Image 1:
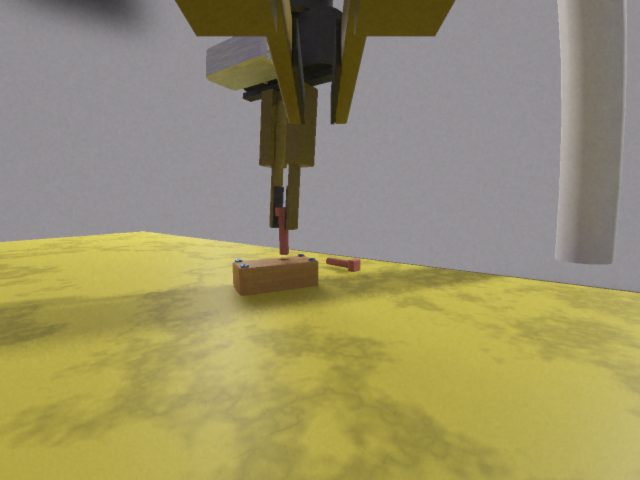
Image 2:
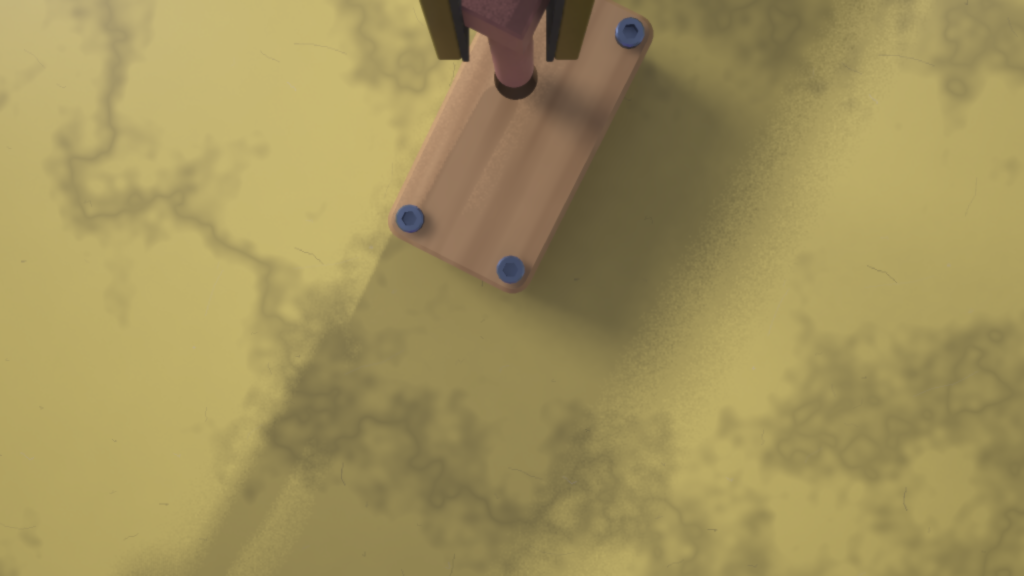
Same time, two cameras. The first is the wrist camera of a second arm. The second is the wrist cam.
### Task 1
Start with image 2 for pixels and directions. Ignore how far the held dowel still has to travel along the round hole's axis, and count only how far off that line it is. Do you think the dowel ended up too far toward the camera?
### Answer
No
